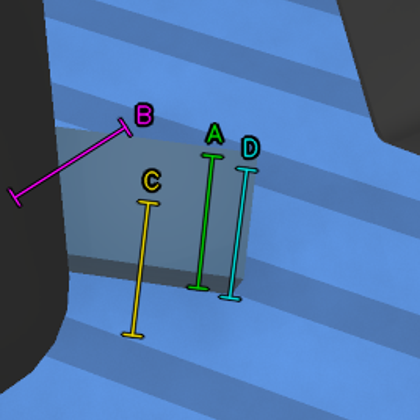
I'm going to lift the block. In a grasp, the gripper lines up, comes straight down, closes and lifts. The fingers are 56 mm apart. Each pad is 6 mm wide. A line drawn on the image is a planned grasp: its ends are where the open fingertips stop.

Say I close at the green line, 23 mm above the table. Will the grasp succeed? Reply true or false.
true
